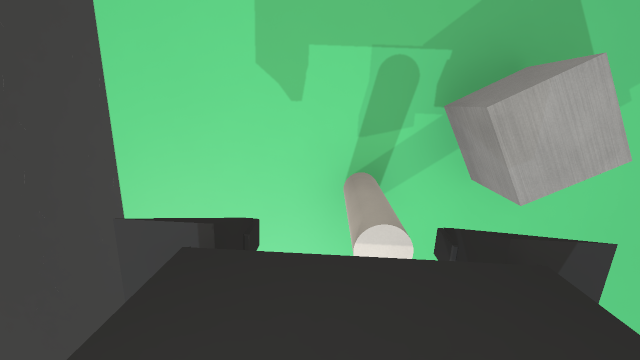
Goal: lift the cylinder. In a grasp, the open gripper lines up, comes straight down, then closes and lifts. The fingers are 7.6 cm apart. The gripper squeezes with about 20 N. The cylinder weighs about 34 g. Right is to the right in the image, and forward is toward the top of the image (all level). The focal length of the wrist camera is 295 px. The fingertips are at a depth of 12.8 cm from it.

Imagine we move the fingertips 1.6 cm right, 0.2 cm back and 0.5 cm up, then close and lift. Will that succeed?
Yes

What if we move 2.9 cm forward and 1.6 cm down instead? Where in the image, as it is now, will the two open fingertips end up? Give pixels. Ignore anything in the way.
(264, 158) and (429, 166)

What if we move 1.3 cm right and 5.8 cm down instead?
(301, 193) and (423, 198)
